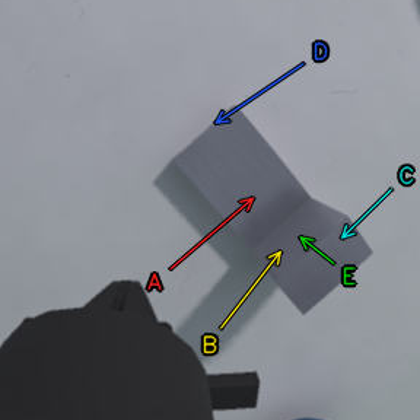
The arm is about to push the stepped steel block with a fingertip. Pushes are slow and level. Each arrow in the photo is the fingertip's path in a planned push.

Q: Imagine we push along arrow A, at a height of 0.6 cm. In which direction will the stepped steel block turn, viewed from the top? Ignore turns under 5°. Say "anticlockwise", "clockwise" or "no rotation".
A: clockwise
